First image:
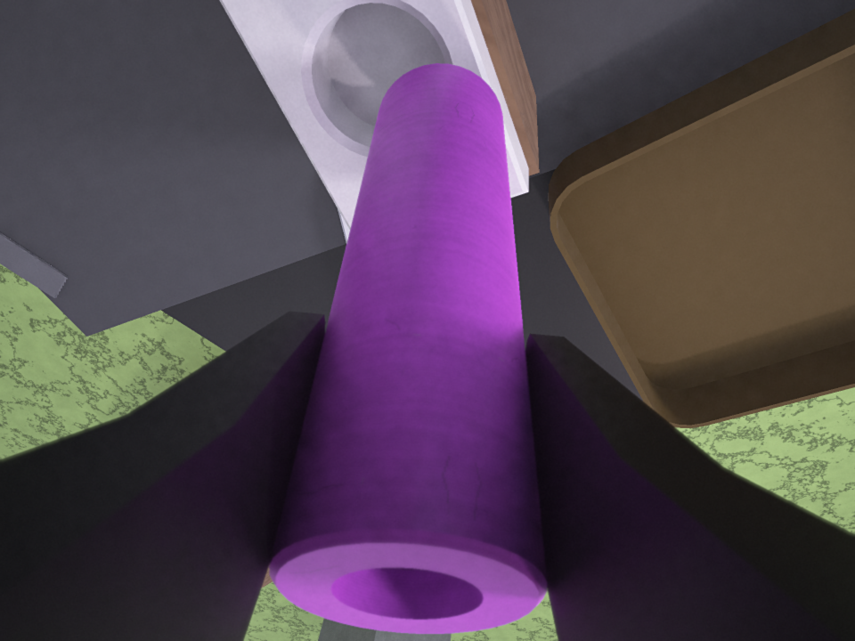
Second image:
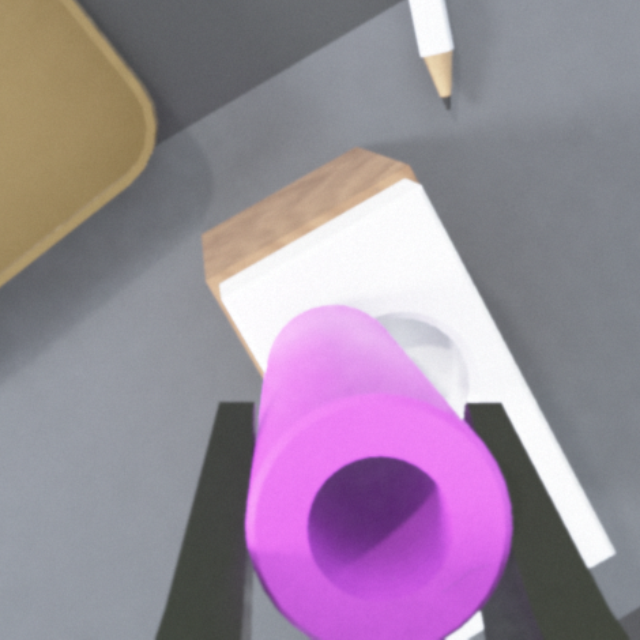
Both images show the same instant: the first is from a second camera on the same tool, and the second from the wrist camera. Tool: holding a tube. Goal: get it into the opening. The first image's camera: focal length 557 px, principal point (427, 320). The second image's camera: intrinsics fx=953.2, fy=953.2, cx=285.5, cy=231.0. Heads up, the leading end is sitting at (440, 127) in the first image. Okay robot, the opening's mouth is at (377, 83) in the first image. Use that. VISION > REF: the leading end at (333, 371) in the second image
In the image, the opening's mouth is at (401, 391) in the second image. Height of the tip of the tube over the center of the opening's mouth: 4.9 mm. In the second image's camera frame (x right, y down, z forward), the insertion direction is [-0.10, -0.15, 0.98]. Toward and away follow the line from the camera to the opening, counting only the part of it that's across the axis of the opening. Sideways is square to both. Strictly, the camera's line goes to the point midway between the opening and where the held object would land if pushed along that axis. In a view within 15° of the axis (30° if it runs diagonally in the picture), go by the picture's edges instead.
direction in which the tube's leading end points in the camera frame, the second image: [0.00, -0.02, 1.00]
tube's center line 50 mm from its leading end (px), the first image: (430, 260)
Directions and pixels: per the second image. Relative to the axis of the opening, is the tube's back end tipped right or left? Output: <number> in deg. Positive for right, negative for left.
-1.1
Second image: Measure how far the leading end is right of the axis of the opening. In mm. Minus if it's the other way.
-11.0
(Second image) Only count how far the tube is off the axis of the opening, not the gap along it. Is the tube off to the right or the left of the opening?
It's off to the left.
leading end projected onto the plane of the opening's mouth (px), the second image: (330, 365)
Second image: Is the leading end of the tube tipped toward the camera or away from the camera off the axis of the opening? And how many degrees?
away, 9.3°
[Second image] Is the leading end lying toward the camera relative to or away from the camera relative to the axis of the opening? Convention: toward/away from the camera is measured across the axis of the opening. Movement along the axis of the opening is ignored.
toward
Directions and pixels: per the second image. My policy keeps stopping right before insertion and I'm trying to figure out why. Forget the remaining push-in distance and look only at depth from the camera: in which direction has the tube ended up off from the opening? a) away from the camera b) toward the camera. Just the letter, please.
b
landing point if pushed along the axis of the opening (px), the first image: (442, 120)
